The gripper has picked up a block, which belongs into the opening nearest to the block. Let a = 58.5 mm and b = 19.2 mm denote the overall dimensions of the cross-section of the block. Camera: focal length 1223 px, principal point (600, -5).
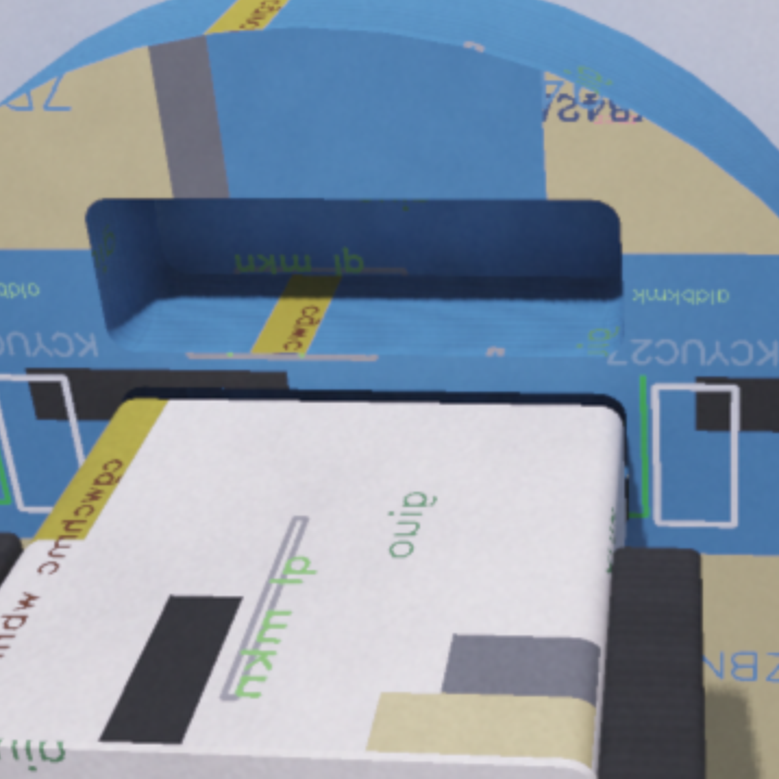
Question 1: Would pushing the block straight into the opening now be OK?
Yes. It's lined up and straight, so slide it straight in.
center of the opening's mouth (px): (375, 460)
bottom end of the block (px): (372, 469)
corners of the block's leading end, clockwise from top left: (115, 397), (622, 404), (626, 541), (141, 529)
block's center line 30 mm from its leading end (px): (296, 695)
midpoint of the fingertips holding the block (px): (323, 615)
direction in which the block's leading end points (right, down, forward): [0.06, -0.34, 0.94]
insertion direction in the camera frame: [0.06, -0.34, 0.94]
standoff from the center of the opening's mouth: 1.5 mm
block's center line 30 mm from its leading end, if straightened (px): (296, 695)
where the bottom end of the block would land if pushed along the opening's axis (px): (375, 460)
